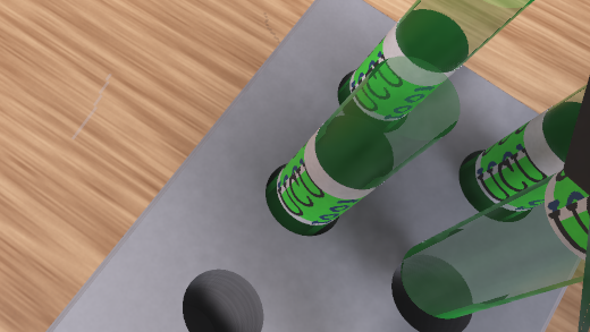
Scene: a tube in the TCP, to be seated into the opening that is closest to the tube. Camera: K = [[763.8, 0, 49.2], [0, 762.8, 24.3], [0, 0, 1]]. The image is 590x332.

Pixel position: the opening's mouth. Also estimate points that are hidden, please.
(432, 295)
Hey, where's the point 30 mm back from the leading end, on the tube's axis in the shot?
(537, 240)
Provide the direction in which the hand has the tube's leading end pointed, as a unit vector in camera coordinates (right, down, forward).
[0.00, 0.47, 0.88]
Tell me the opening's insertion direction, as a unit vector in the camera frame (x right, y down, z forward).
[-0.02, 0.49, 0.87]
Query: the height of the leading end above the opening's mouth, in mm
9.4 mm
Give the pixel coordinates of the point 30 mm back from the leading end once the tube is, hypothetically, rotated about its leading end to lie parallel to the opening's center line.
(540, 237)
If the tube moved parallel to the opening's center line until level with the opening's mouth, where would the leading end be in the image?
(411, 290)
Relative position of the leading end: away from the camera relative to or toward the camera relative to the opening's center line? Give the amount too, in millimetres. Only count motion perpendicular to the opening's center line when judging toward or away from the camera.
toward, 3.1 mm
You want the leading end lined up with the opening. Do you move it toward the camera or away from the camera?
away
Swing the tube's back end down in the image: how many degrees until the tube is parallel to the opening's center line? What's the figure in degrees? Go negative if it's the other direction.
0
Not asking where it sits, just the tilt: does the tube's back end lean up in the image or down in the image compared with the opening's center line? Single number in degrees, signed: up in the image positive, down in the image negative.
0
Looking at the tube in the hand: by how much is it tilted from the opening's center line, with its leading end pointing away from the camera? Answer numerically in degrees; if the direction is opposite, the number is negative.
1
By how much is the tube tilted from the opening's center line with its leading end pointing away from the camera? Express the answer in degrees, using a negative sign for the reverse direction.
1
